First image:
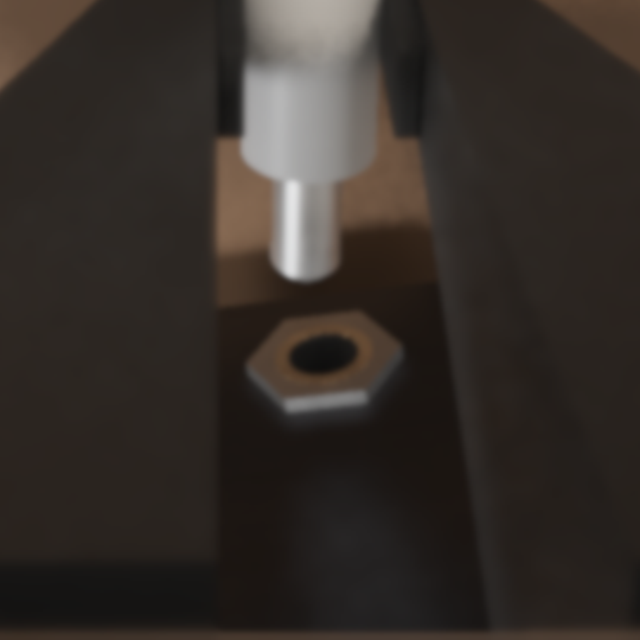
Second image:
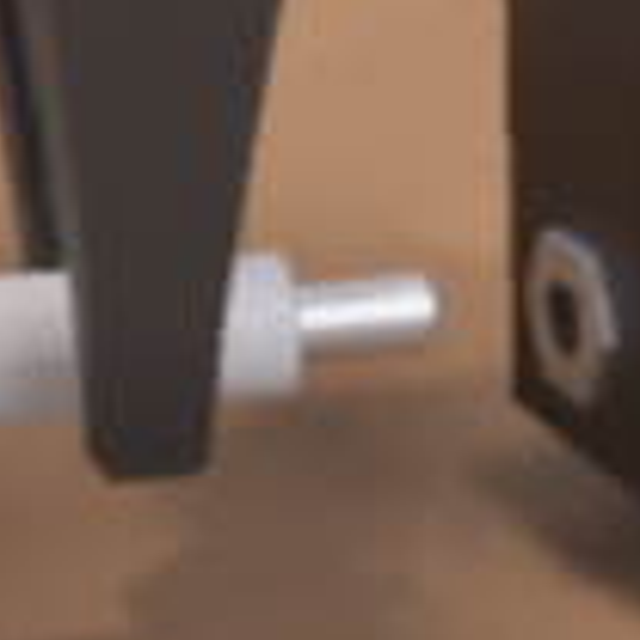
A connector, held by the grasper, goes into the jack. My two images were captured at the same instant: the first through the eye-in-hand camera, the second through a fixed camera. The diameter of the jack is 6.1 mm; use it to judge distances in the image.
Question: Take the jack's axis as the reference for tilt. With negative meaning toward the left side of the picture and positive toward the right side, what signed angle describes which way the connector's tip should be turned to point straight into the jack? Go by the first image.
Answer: +9°
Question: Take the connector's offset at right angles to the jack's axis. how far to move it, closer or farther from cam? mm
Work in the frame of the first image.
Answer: farther, 2 mm
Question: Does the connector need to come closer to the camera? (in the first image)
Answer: No.
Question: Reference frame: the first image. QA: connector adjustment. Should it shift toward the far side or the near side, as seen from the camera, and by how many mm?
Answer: Far side, 2 mm
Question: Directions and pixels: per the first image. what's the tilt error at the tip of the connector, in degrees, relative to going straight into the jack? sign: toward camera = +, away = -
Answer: -2°
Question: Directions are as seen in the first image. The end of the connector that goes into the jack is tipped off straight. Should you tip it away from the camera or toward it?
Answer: toward
